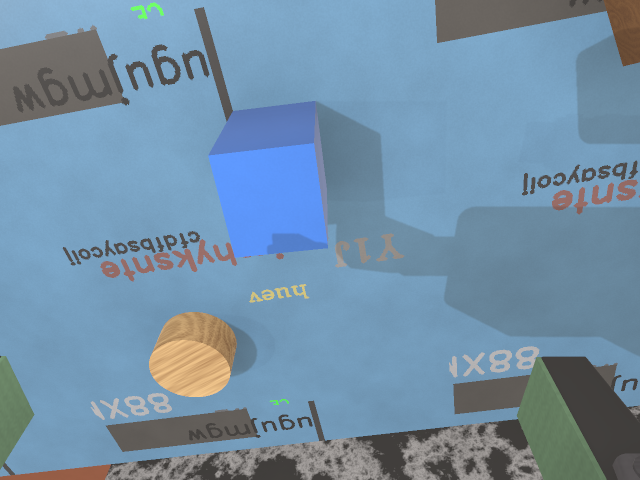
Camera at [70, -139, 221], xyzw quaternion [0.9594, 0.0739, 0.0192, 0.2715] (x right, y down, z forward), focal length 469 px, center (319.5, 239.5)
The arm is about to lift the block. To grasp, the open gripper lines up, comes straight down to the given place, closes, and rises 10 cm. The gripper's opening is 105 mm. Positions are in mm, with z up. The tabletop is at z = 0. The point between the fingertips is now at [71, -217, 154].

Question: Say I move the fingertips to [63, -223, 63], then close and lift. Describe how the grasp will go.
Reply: The fingers miss it, and close on air.
